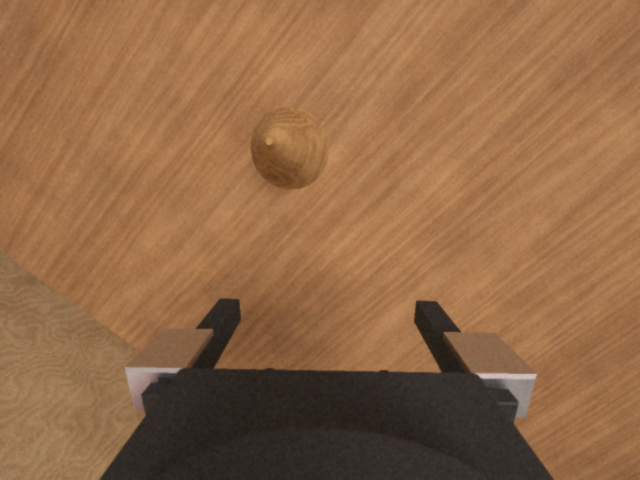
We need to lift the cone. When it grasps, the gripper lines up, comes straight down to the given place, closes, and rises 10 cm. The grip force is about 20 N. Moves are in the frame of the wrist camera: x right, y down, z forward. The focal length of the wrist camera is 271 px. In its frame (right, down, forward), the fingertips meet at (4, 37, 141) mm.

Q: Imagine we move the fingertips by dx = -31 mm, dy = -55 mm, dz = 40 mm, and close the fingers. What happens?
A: The fingers miss it, and close on air.

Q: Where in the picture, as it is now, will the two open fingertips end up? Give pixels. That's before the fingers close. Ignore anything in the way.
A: (212, 212) and (347, 213)

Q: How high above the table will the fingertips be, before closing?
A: 66 mm

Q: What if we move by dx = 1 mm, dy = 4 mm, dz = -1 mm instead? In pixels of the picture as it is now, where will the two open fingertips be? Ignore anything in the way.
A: (242, 317) and (418, 319)

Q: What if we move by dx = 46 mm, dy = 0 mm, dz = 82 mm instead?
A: (324, 283) and (435, 284)
